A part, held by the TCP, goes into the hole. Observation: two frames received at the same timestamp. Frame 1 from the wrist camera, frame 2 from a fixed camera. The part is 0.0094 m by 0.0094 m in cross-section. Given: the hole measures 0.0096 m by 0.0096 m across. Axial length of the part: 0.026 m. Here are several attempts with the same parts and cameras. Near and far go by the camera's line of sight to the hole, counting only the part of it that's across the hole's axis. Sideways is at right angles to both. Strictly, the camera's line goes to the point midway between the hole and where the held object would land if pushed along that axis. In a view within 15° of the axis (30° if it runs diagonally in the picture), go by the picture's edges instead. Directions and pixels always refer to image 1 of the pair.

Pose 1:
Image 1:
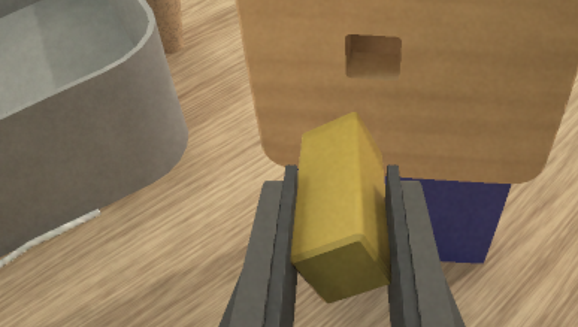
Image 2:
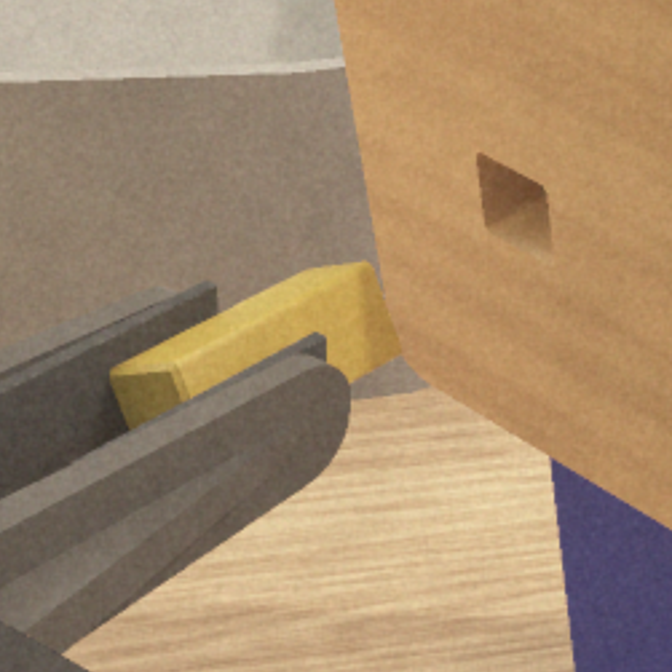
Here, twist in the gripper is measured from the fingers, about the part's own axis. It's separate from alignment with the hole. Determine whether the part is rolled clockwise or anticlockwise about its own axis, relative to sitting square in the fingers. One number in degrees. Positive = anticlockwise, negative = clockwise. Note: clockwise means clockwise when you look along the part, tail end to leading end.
27.2
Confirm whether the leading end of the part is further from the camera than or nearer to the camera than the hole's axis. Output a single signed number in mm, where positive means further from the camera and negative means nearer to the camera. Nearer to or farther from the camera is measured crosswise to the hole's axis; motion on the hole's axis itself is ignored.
3
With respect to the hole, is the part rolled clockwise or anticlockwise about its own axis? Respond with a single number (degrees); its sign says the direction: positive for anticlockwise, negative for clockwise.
26.5
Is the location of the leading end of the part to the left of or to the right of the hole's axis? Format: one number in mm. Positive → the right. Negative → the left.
-3
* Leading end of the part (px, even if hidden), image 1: (342,143)
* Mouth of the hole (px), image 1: (372,58)
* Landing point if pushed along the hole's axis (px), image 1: (355,68)
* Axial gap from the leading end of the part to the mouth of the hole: 18 mm

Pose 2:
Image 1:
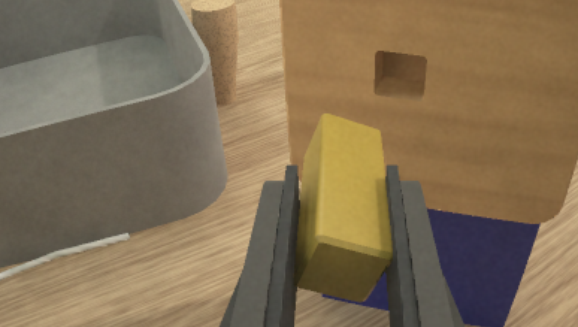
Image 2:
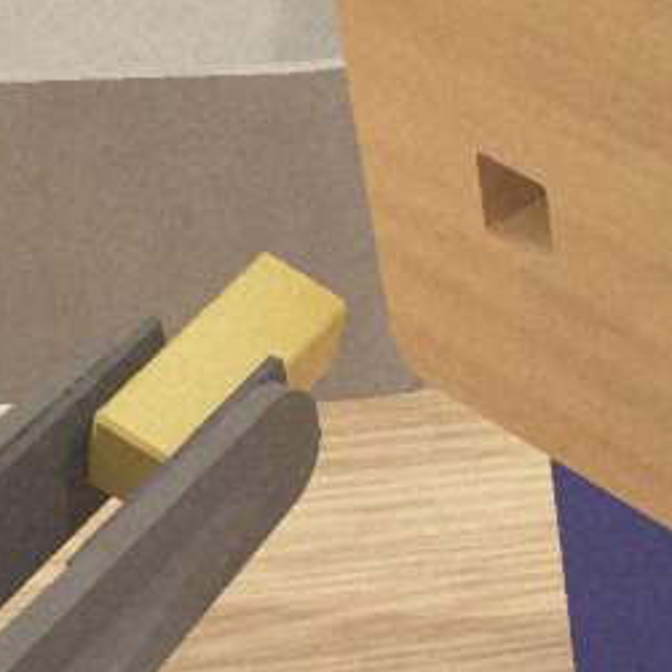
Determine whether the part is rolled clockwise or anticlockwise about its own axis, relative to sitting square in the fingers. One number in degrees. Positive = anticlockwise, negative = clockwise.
-20.9
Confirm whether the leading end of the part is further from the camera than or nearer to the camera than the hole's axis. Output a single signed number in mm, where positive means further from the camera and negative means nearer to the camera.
1
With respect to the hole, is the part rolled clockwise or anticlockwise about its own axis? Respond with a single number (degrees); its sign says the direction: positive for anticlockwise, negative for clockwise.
-20.9
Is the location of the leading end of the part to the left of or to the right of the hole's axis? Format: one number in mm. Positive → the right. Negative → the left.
-4
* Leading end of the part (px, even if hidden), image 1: (341,143)
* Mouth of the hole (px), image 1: (399,76)
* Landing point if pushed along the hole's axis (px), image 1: (375,73)
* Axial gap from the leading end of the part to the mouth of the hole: 23 mm

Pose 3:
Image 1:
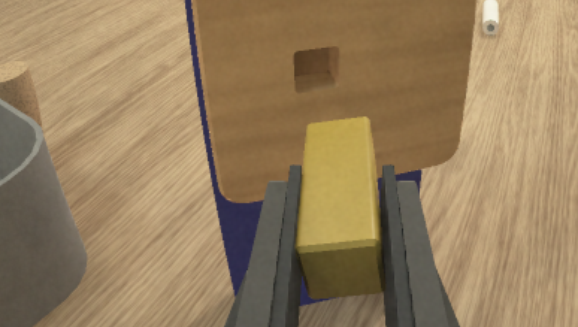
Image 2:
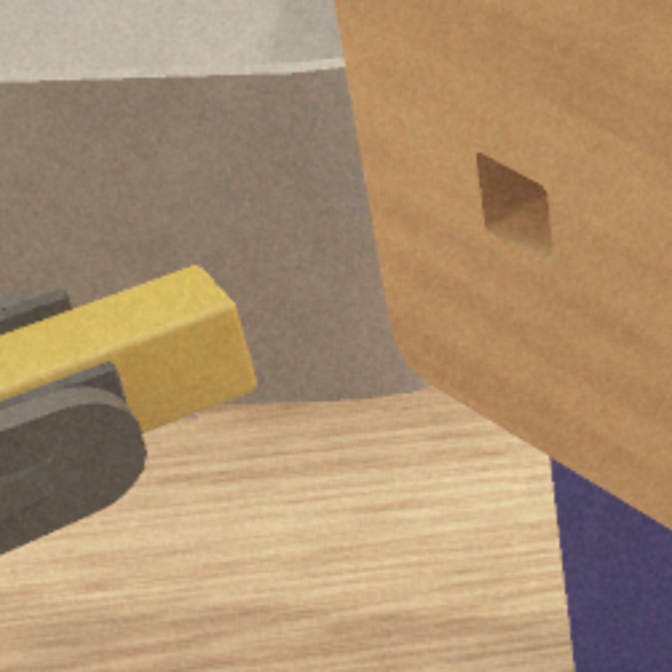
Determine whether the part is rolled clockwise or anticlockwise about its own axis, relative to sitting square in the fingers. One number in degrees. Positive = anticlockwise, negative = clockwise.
8.6
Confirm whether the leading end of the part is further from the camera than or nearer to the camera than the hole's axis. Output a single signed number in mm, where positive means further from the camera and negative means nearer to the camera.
-5
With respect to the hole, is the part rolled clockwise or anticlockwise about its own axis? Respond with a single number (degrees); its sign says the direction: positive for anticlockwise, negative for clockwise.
8.6
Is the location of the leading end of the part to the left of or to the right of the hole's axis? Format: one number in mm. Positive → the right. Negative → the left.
-3
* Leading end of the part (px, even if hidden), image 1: (342,143)
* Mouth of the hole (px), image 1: (317,70)
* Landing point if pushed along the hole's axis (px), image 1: (295,59)
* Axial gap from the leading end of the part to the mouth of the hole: 31 mm

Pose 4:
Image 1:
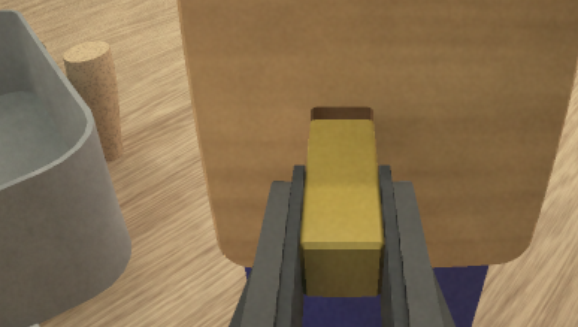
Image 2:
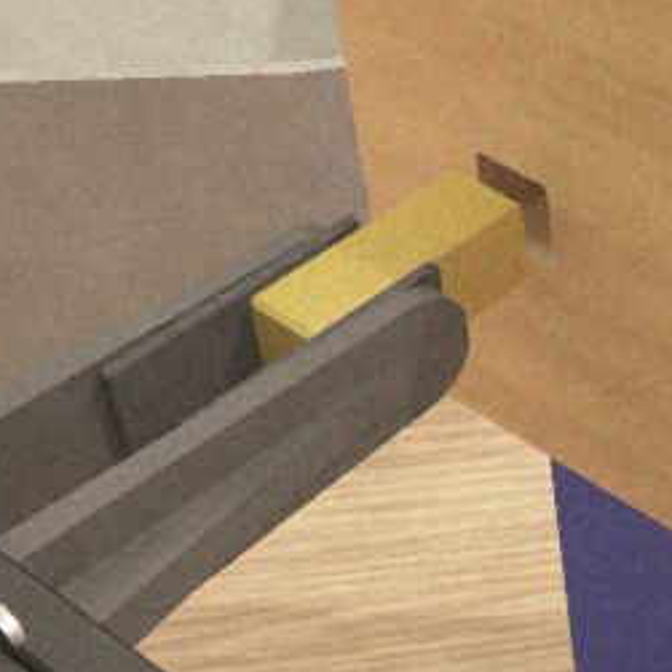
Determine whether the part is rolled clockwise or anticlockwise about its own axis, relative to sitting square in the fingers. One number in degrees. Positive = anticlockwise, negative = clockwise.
0.0
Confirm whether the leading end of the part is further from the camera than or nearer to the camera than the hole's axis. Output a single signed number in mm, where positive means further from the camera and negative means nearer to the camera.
0
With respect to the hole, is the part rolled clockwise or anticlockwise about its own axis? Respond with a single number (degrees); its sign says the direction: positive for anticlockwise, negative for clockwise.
0.0
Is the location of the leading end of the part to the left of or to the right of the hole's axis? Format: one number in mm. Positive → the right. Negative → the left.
0
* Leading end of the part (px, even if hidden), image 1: (342,143)
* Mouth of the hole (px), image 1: (342,133)
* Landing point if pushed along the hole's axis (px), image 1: (342,133)
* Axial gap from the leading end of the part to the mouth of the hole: 3 mm

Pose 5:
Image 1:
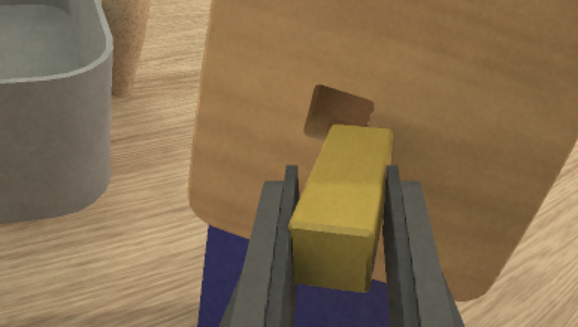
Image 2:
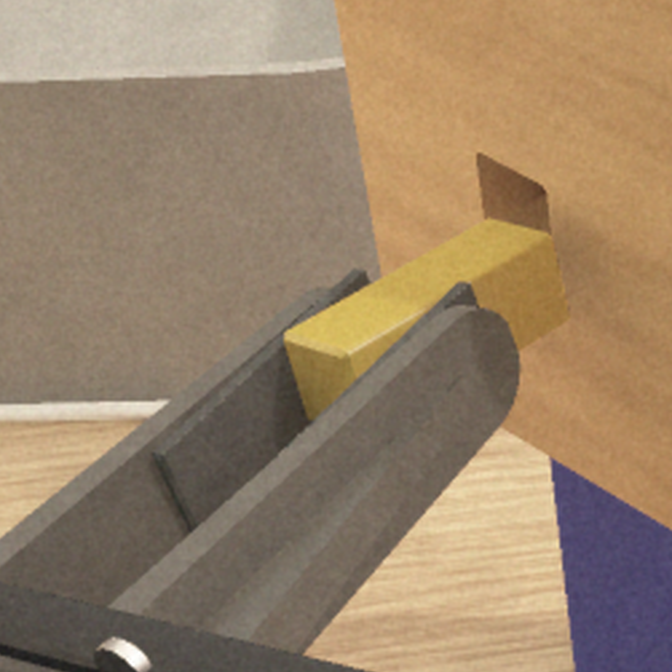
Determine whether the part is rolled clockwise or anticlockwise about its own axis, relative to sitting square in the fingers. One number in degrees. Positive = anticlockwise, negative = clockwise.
-1.0
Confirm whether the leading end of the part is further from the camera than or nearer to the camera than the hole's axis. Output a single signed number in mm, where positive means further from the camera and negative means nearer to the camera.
3
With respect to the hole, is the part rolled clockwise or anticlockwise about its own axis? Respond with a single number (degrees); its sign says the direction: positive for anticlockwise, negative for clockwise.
14.1
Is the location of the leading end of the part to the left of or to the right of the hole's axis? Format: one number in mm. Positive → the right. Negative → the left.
5
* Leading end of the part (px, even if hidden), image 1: (361,152)
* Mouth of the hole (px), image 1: (338,118)
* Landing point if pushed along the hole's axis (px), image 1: (363,142)
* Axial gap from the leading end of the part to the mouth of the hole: 3 mm
